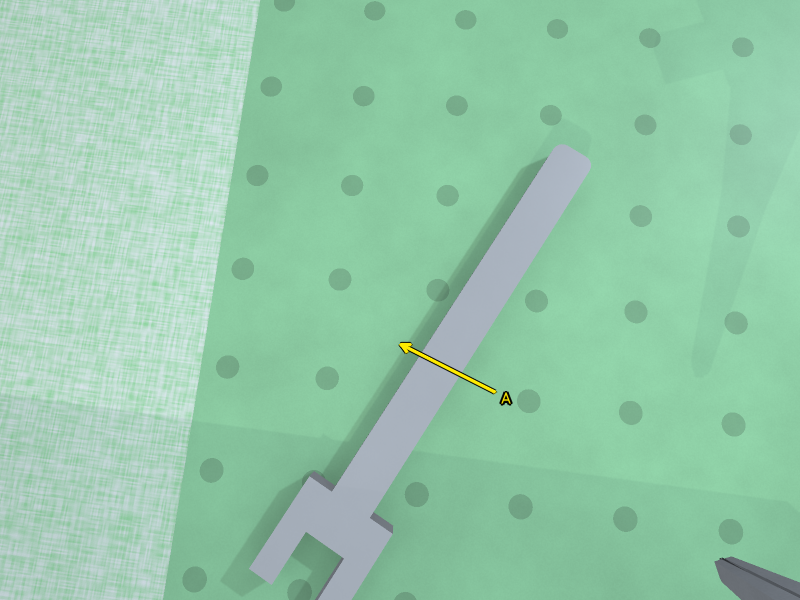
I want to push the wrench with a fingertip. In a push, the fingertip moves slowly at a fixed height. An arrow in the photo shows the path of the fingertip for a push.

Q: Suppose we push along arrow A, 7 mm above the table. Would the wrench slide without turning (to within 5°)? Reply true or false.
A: false

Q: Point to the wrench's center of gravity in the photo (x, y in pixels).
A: (427, 382)
